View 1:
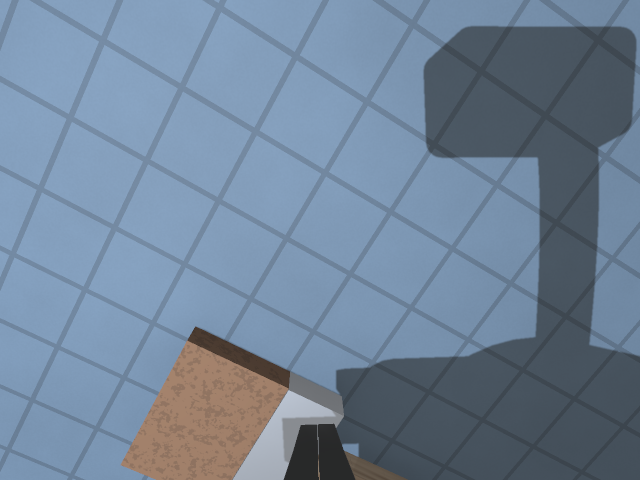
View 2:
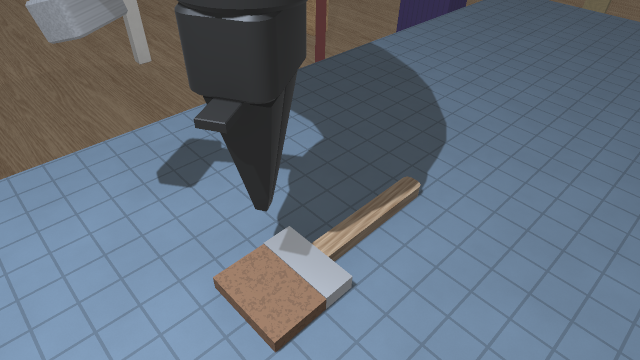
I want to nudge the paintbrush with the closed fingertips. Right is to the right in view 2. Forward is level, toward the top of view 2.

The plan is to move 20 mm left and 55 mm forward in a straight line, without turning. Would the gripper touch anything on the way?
No
